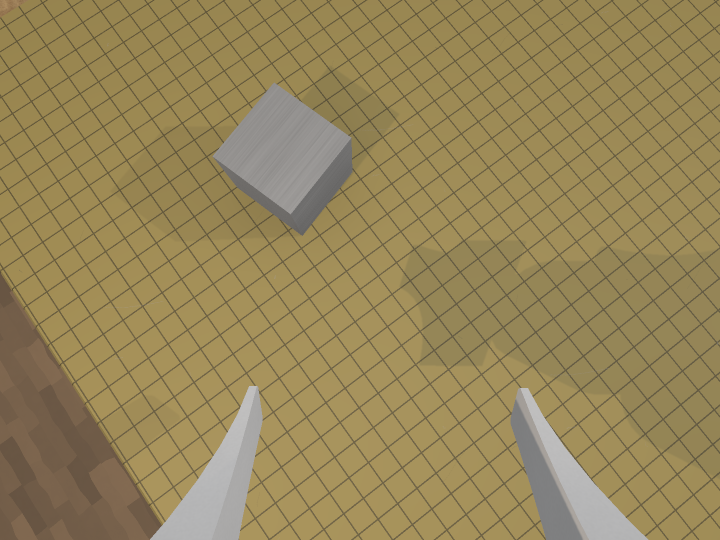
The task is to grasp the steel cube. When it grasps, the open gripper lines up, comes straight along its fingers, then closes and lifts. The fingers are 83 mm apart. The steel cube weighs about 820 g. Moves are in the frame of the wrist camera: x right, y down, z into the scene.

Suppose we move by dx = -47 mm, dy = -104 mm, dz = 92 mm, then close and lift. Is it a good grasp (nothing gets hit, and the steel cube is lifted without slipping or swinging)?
Yes.

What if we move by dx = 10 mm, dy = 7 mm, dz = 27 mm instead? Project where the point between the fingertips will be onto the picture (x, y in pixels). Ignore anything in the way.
[408, 401]

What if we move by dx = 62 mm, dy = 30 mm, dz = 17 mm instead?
[555, 473]

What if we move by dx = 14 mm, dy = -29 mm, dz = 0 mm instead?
[431, 315]

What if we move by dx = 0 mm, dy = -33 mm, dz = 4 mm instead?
[386, 299]

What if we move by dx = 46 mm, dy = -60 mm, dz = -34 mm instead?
[577, 206]

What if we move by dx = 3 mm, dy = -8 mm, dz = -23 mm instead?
[402, 397]

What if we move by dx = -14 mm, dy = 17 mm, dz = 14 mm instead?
[344, 440]
